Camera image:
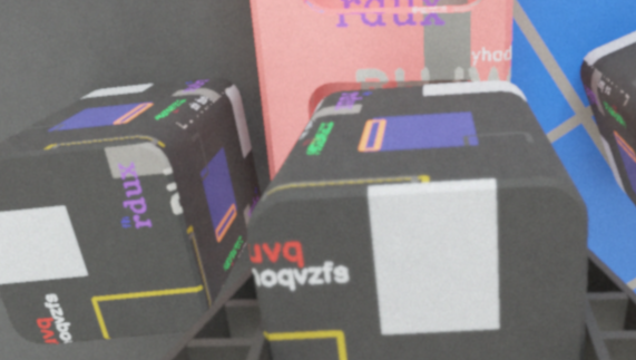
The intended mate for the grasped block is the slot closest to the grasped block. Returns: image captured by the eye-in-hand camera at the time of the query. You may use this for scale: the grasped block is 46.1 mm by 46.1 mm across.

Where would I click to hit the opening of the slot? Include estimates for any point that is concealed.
(400, 168)

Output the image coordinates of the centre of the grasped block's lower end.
(425, 186)

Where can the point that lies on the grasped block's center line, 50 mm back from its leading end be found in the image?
(424, 288)

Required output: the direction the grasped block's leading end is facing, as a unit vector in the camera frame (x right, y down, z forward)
[0.01, -0.40, 0.92]

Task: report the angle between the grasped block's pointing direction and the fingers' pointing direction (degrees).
9°

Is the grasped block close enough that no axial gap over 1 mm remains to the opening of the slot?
No

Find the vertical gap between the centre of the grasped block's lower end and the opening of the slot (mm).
29.6 mm

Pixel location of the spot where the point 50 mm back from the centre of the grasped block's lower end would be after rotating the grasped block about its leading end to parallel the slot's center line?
(428, 291)

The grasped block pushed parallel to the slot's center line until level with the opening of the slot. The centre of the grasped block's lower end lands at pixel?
(424, 147)

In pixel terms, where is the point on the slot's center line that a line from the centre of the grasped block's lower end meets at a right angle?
(397, 209)

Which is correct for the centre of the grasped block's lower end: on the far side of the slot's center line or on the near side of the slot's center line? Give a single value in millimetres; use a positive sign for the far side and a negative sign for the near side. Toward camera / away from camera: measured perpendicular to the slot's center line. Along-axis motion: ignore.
-5.8

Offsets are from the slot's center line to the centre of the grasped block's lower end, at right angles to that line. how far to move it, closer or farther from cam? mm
farther, 5.8 mm

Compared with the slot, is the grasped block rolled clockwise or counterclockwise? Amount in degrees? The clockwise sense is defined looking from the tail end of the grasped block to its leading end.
Counterclockwise, 2°

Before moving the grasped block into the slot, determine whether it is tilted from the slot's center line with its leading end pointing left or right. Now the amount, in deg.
Right, 1°

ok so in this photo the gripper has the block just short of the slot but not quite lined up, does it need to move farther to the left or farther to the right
farther to the left

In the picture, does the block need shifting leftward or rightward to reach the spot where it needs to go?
It needs shifting leftward.

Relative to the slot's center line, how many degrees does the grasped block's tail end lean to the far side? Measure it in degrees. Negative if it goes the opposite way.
-1

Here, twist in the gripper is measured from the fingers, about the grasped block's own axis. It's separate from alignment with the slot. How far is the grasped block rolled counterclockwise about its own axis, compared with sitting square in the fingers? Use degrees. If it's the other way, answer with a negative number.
+2
